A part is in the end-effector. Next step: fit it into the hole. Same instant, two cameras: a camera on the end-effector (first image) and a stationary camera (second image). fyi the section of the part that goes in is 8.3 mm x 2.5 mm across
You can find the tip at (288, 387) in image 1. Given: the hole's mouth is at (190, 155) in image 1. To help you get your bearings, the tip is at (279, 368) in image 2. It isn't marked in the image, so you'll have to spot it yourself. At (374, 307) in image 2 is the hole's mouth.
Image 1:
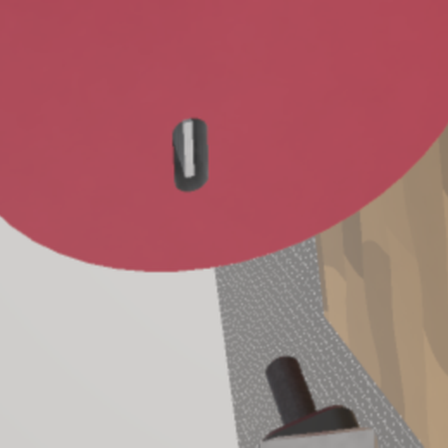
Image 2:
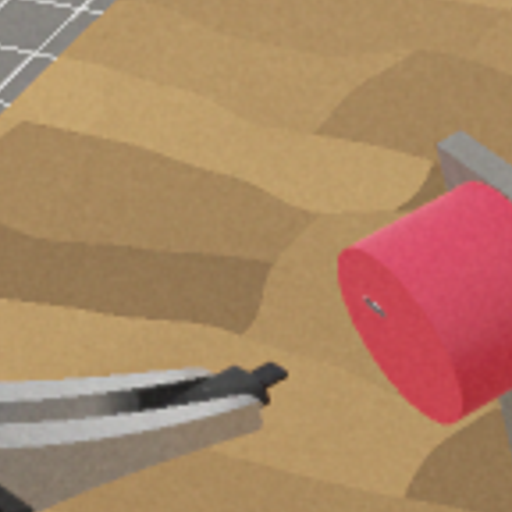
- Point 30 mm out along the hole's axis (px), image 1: (290, 432)
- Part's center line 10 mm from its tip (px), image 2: (242, 389)
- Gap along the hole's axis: 27.3 mm
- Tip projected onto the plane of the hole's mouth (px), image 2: (379, 312)
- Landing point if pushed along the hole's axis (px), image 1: (198, 142)

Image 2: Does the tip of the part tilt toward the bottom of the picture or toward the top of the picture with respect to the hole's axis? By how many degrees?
0.0°

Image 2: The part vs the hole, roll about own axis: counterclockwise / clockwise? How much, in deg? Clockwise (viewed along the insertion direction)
Counterclockwise, 12.9°

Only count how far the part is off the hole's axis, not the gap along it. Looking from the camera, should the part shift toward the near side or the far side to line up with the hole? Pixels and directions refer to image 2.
Far side

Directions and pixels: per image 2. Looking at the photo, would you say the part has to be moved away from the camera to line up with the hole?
Yes

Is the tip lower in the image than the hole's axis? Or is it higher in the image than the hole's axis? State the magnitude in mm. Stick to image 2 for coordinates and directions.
Lower, 1.5 mm

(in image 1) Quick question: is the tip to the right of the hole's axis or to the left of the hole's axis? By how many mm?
Right, 1.0 mm

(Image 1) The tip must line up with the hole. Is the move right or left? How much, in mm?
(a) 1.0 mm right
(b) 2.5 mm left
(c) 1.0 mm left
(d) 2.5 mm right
c
